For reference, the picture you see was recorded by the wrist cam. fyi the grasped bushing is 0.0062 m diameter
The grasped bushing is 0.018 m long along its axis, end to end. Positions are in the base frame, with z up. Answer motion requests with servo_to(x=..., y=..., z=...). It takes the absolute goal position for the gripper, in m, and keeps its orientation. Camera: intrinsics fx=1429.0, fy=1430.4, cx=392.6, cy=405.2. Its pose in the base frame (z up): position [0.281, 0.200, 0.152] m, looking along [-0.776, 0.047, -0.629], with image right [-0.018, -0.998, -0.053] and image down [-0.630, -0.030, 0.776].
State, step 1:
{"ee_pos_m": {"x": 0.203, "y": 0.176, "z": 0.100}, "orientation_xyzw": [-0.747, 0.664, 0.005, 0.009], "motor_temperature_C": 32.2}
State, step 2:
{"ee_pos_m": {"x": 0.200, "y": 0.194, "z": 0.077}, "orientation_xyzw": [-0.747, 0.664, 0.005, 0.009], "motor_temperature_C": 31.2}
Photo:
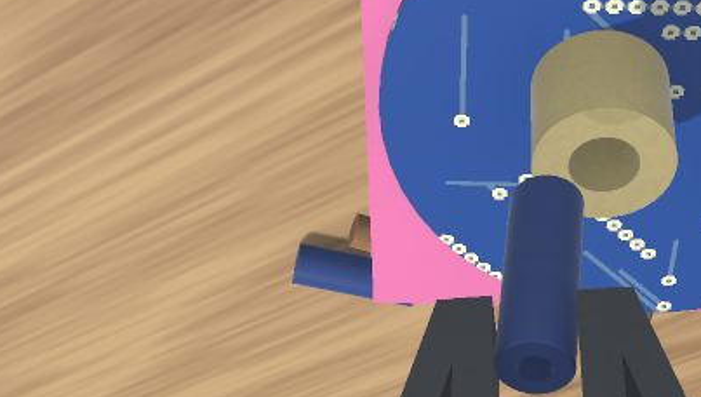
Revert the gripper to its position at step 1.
servo_to(x=0.203, y=0.176, z=0.100)
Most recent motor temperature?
31.2 C
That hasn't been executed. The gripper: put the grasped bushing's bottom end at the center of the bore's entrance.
servo_to(x=0.194, y=0.188, z=0.066)
